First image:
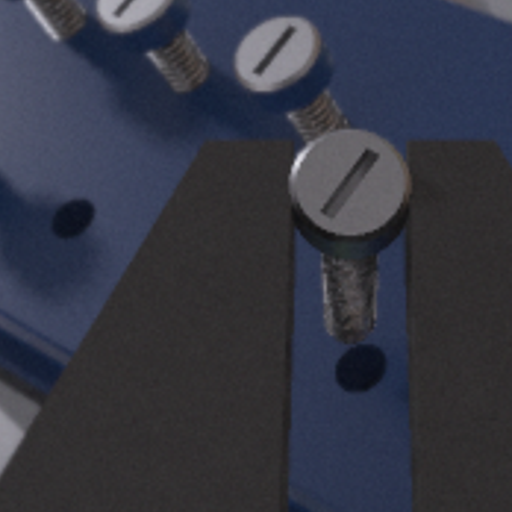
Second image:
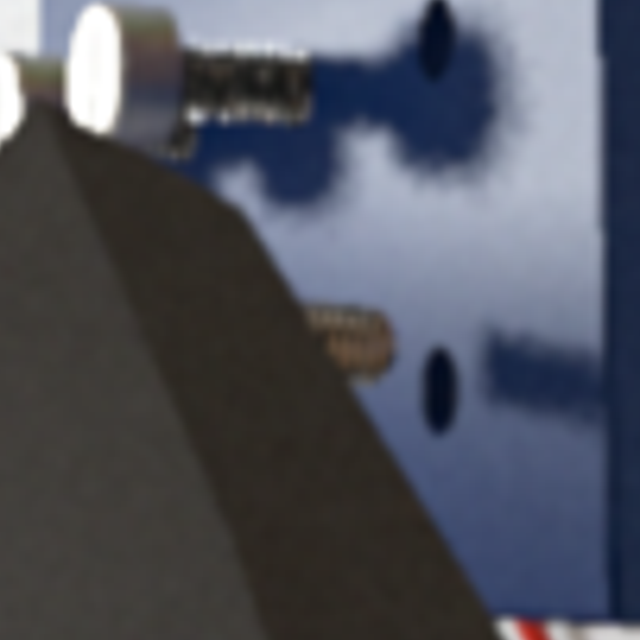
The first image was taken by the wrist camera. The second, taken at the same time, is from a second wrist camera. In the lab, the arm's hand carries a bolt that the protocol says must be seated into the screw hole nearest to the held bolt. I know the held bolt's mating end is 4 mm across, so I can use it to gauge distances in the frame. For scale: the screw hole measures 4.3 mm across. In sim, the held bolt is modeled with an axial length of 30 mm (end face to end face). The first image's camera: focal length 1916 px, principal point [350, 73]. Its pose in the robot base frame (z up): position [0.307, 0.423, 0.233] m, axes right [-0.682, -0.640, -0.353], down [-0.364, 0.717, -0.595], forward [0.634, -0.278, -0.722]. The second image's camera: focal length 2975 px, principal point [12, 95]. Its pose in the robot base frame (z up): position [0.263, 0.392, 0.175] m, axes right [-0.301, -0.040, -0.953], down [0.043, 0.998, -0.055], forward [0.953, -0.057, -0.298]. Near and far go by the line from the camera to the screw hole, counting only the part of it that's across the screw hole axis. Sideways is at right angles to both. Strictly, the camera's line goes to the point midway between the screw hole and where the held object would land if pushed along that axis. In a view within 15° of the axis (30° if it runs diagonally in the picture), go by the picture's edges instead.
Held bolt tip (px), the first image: [350, 320]
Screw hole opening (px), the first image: [360, 368]
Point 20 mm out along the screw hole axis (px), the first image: [260, 228]
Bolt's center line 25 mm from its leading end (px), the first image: [350, 210]
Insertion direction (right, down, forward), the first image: [0.35, 0.60, 0.72]
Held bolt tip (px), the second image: [367, 346]
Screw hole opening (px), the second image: [439, 391]
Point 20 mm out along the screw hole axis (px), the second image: [37, 379]
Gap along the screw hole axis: 3.2 mm
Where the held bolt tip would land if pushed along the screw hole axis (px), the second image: [428, 348]
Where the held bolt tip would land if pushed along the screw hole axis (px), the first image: [364, 340]
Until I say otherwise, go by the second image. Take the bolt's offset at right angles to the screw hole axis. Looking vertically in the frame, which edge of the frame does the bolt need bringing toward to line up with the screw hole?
The bottom edge
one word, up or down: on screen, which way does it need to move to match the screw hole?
down
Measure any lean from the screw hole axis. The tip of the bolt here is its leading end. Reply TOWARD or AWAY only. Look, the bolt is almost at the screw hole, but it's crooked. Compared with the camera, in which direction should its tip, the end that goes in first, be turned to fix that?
TOWARD
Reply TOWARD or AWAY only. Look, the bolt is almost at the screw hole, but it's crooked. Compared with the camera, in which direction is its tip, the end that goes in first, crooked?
AWAY
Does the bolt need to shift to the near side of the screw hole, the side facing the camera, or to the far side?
near
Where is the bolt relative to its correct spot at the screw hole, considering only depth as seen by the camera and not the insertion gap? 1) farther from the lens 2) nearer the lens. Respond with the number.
1
